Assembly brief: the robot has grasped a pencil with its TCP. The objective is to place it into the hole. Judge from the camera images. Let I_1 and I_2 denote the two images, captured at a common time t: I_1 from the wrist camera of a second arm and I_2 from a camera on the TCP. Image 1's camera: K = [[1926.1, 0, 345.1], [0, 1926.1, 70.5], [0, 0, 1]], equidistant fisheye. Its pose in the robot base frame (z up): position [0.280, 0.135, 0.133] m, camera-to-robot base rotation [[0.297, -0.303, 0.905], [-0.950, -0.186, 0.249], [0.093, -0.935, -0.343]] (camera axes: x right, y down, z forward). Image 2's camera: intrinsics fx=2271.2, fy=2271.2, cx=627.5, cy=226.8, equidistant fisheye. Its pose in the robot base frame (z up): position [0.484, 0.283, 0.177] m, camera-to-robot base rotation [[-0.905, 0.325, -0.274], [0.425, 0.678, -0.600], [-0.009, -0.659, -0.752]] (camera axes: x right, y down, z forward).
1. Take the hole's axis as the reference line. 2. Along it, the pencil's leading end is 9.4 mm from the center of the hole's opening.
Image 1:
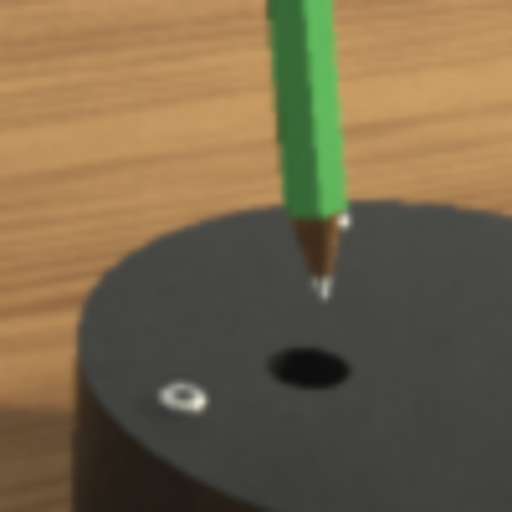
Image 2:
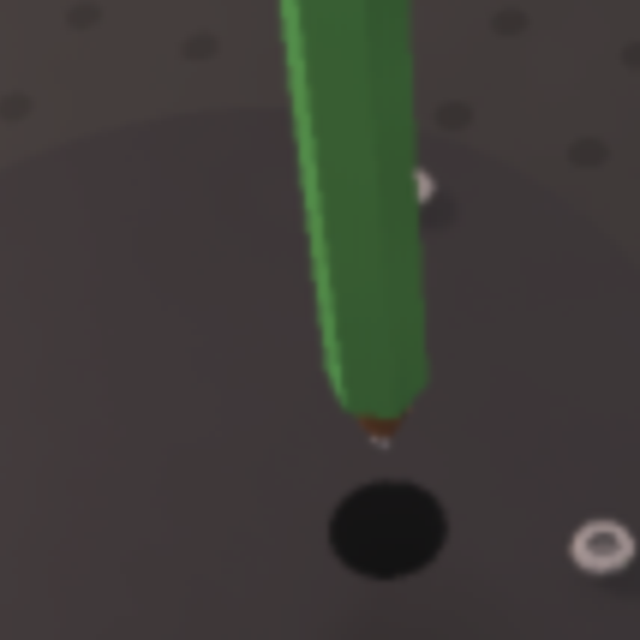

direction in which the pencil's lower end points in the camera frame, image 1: [0.07, 0.96, 0.28]
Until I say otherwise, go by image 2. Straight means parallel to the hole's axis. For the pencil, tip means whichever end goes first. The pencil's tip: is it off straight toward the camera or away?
Away, by 10°.
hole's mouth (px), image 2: (388, 529)
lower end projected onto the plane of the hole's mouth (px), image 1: (314, 374)
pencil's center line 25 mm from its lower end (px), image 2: (368, 275)
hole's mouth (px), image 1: (308, 368)
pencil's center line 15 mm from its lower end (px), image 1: (311, 168)
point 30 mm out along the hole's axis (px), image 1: (332, 117)
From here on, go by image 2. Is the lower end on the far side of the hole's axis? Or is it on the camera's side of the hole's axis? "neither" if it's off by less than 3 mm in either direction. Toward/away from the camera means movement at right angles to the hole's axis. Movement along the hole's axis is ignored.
neither
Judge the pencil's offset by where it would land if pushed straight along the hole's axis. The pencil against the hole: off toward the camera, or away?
away
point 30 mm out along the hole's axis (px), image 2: (347, 283)
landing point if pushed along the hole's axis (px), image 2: (395, 513)
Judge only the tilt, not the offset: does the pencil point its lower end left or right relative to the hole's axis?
left
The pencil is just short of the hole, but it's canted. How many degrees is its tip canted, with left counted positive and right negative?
+2°
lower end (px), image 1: (322, 299)
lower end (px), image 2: (383, 443)
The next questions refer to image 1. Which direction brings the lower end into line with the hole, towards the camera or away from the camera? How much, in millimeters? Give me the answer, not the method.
away, 1.3 mm
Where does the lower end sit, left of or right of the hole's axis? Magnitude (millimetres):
right, 0.8 mm
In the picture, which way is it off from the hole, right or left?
right
